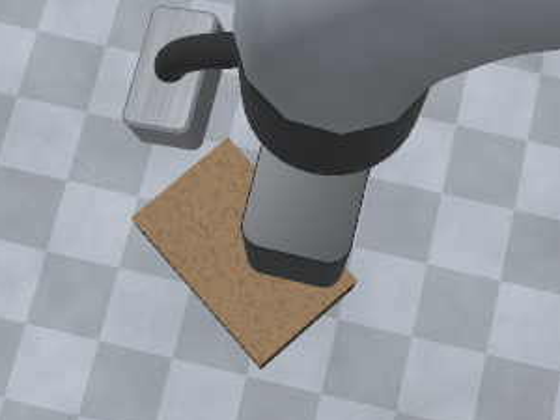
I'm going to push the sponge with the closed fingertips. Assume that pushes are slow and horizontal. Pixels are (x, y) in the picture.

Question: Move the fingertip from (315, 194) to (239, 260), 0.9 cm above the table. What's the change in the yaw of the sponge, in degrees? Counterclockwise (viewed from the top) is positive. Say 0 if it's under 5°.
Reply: 0
